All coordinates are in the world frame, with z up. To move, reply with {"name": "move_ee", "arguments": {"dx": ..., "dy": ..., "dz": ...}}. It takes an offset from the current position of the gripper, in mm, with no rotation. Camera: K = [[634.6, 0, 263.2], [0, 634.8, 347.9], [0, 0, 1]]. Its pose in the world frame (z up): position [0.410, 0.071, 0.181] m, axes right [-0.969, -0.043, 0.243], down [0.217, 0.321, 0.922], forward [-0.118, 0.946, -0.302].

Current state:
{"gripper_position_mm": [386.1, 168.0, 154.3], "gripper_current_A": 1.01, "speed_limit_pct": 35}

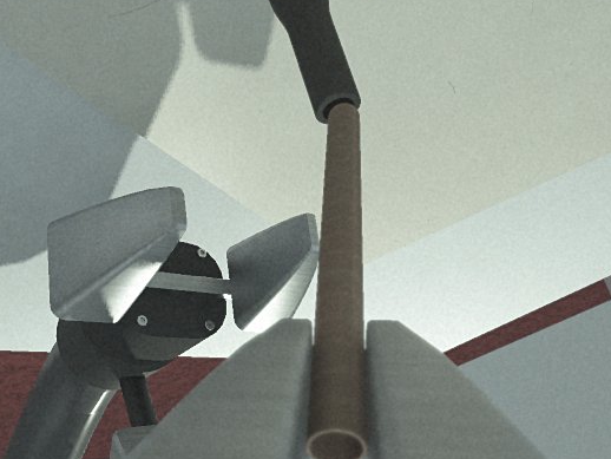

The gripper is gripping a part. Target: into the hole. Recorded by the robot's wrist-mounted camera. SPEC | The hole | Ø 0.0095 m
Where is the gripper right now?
[386.1, 168.0, 154.3]
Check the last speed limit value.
35%
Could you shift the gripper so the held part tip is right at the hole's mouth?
{"name": "move_ee", "arguments": {"dx": -4.4, "dy": 13.2, "dz": -13.2}}
